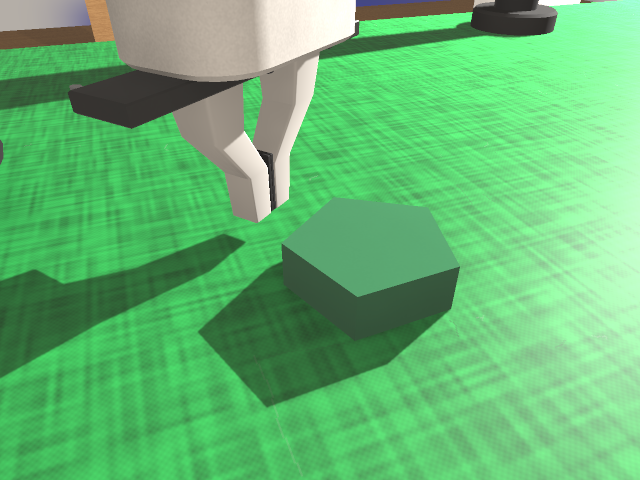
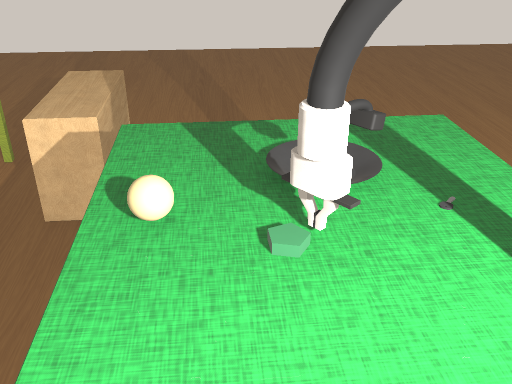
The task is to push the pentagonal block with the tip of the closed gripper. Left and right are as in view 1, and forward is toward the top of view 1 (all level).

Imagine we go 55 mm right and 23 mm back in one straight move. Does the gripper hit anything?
Yes
